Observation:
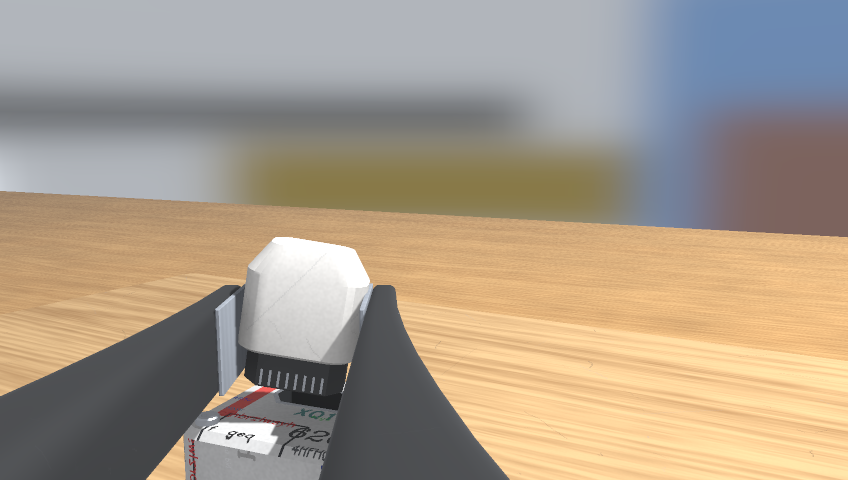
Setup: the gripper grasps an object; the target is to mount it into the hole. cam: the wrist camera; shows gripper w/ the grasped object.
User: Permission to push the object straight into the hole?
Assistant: No. Swing the object's rear end 9.4° left and 2.0° away from the camera, pivoting on its leading end. Turn it 22.0° clockwise, as seen from its rear end. Move the object 5.9 mm right and 8.7 mm away from the camera. Then push it straight in.
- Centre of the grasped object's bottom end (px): (293, 383)
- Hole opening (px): (320, 398)
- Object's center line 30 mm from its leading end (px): (313, 251)
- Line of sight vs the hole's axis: 69.0°
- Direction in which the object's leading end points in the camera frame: [-0.17, 0.97, 0.15]
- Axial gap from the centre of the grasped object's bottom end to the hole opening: 7.3 mm
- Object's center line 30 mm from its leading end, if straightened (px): (290, 249)
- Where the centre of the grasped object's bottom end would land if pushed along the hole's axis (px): (294, 414)
